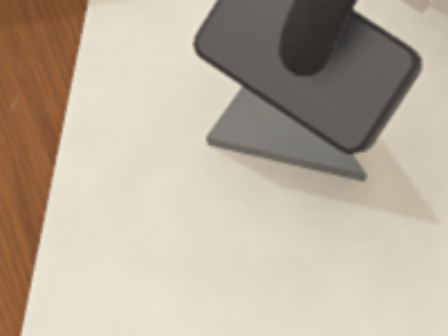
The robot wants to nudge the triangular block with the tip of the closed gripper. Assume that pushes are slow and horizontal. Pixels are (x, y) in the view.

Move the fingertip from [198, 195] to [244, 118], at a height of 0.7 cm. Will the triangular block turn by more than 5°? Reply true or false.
true

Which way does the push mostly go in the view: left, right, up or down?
up
